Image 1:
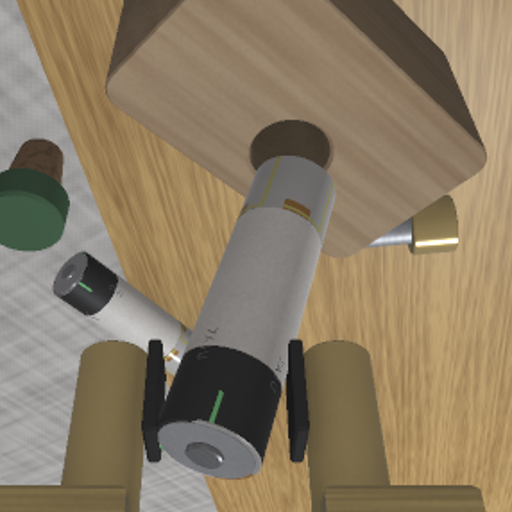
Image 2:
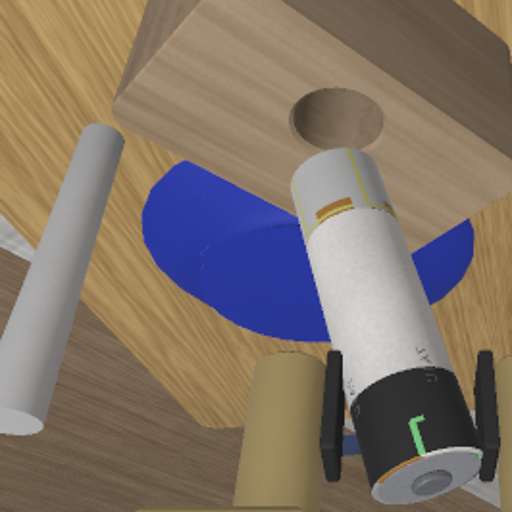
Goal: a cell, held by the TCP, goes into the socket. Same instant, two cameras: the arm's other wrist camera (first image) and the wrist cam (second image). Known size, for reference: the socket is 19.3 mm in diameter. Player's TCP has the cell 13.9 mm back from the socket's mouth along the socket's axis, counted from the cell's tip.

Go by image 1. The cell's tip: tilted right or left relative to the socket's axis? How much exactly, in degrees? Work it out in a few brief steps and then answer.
Tip at (294, 186)
50 mm back along its center line: (232, 374)
If it were straight, that would be at (315, 379)
The difference has a component of 82.6 px left
At about 5.79 px/mm, that's 82.6 / 5.79 = 14.3 mm
Its tail end leans asin(14.3 / 50) = 17° that way, so its tip points right
So: Right, 17°
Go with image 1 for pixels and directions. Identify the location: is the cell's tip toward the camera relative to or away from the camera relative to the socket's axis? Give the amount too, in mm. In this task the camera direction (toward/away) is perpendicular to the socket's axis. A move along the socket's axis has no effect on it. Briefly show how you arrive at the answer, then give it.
Image 1: tip at (294, 186), socket at (289, 155)
Image 2: tip at (334, 179), socket at (338, 124)
Let g be the gap along the axis, d the offset away from image 1's camera, and s the offset to the right in image 1
s ≈ 0.4 mm
In image 1 it looks 7.1 mm out along the axis: 0.63 g + 0.78 d = 7.1
In image 2 it looks 11.3 mm out along the axis: 0.71 g - 0.68 d + 0.19 s = 11.3
Solving: g = 13.8 mm, d = -2.1 mm
So: Toward, 2.1 mm
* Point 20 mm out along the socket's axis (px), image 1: (295, 212)
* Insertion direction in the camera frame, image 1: [0.00, -0.68, 0.73]
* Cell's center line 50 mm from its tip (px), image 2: (403, 393)
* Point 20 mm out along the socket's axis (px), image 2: (332, 196)
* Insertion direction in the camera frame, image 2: [0.00, -0.79, 0.62]
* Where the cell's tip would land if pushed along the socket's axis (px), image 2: (338, 131)
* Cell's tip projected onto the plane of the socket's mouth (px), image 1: (290, 148)
